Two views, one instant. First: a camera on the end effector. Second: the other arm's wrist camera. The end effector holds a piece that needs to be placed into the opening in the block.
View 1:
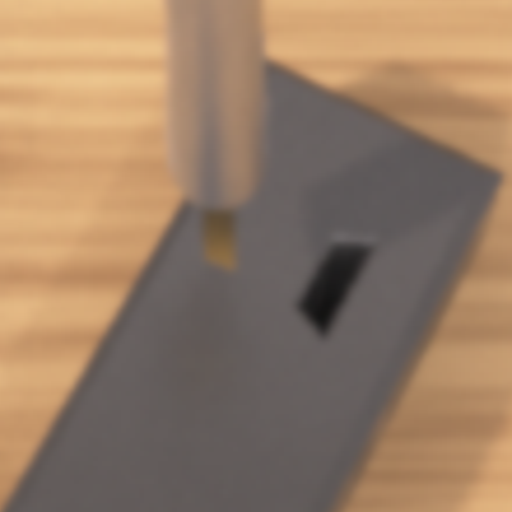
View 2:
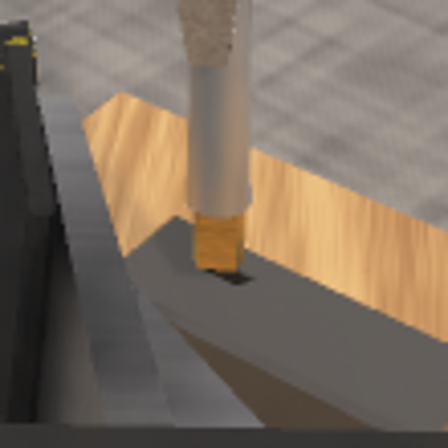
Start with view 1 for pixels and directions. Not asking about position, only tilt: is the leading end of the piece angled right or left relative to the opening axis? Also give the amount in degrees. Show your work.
Leading end at [219, 225]
20 mm back along its center line: [215, 83]
If it were straight, that would be at [231, 97]
The difference has a component of 17.7 px left
At about 16.71 px/mm, that's 17.7 / 16.71 = 1.1 mm
Its back end leans asin(1.1 / 20) = 3° that way, so its leading end points right
So: Right, 3 deg
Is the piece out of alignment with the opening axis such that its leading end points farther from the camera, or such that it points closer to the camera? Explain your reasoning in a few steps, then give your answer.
If it were straight, the piece would be seen about 23° from end-on
It's seen about 25° from end-on
Its back end leans 25 - 23 = 2° farther from the camera, so its leading end points closer to the camera
So: Closer
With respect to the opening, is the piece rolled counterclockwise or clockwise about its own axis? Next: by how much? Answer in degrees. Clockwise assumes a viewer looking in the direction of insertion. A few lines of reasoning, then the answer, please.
Across its leading end, its midline runs from [204, 225] to [235, 225]
Matched to the opening, that would run from [206, 219] to [233, 232]
So it's rolled about 27° counterclockwise
So: Counterclockwise, 27 deg
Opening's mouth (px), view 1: [333, 280]
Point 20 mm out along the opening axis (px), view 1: [356, 162]
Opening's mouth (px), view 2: [225, 271]
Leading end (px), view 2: [217, 264]
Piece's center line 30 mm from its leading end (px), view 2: [219, 82]
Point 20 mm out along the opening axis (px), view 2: [235, 155]
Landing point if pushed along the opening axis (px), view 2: [214, 309]
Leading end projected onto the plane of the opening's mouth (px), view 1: [215, 269]
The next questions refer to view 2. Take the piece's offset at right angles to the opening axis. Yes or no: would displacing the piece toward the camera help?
No
